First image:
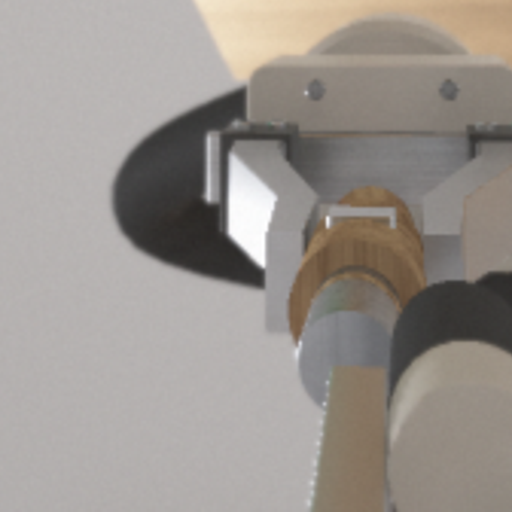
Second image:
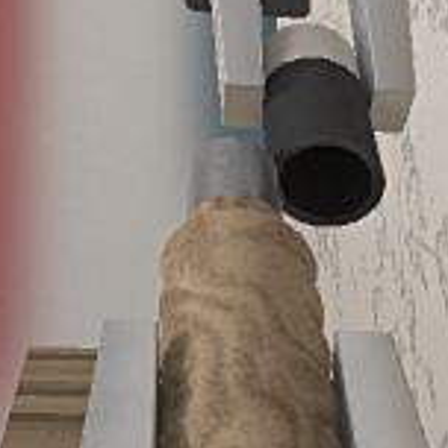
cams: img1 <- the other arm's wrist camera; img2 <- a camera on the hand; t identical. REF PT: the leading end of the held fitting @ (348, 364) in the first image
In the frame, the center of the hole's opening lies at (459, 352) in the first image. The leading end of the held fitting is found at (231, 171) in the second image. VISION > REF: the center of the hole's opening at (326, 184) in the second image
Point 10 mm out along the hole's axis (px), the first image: (455, 321)
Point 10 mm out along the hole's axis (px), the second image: (335, 238)
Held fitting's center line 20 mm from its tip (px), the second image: (238, 282)
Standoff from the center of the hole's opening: 0.3 mm
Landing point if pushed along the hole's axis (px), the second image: (231, 170)
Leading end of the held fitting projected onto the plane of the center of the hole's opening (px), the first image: (348, 365)
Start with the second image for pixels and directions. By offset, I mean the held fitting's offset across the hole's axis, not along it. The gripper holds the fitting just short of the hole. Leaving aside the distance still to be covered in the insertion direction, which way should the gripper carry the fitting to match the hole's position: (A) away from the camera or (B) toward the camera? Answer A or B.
A
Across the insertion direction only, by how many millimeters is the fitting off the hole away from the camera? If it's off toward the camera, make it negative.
-3.2 mm
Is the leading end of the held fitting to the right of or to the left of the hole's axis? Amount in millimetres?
Left, 13.3 mm
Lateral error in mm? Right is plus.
-13.3 mm
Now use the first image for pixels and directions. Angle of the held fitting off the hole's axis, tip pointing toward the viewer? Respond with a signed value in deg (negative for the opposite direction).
1
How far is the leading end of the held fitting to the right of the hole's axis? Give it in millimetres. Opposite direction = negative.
-13.5
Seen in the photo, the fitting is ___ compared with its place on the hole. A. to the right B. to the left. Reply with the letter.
B
